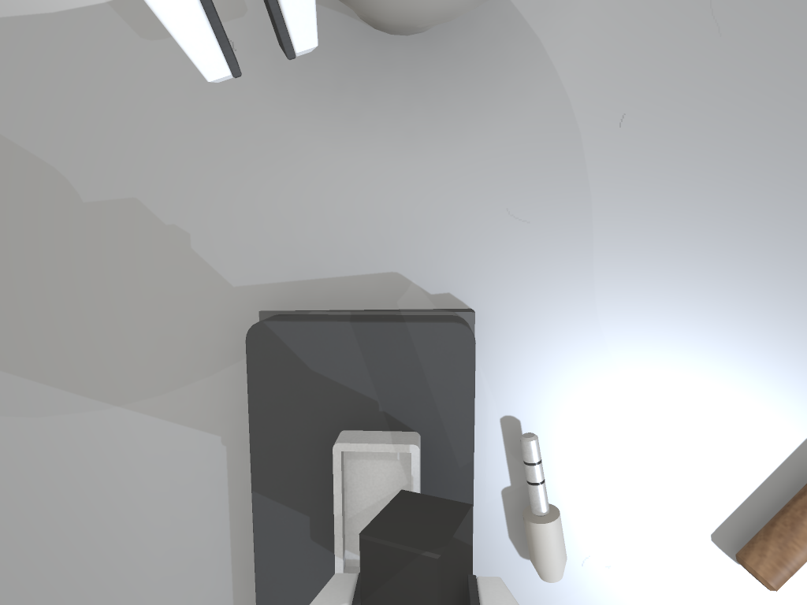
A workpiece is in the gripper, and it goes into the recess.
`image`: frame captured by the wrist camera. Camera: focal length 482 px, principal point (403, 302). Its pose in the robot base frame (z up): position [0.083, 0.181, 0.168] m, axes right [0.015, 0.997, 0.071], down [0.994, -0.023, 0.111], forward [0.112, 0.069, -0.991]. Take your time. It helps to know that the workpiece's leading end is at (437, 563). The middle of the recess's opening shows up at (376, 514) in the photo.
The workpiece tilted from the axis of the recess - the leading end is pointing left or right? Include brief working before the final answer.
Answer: Leading end at (437, 563)
10 mm back along its center line: (423, 586)
If it were straight, that would be at (437, 589)
The difference has a component of 14.6 px left
At about 3.99 px/mm, that's 14.6 / 3.99 = 3.7 mm
Its rear end leans asin(3.7 / 10) = 22° that way, so its leading end points right
=> Right
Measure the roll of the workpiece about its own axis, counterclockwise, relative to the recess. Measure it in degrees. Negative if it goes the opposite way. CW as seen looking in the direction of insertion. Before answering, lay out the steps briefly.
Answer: Across its leading end, its midline runs from (405, 555) to (471, 573)
Matched to the recess, that would run from (405, 554) to (471, 573)
So it's rolled about 1° counterclockwise
=> 1
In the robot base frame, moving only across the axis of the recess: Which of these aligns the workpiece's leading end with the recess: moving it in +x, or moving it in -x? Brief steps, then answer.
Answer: Move right ≈ -18.5 mm, along [0.10, 0.99, 0.13]
Move away from the camera ≈ -4.0 mm, along [0.99, -0.10, -0.01]
x: -18.5 × 0.1 + -4.0 × 0.99 = -5.8 mm
=> -x
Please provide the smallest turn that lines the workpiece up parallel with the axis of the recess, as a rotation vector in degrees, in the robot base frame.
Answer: [-22, 1, 0]
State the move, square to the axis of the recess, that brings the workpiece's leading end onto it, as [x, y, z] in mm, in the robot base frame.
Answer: [-5.9, -17.9, -2.4]
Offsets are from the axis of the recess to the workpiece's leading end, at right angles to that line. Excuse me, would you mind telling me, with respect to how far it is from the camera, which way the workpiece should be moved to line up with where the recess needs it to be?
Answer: Nearer the camera
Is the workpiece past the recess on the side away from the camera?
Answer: Yes
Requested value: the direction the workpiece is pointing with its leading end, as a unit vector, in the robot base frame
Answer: [0.02, 0.49, -0.87]
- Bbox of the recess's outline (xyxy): [341, 451, 411, 577]
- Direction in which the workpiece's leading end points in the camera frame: [0.42, -0.09, 0.90]
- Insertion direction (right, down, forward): [0.06, -0.11, 0.99]
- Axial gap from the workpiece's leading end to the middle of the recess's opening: 13.5 mm
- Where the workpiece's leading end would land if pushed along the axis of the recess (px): (436, 534)
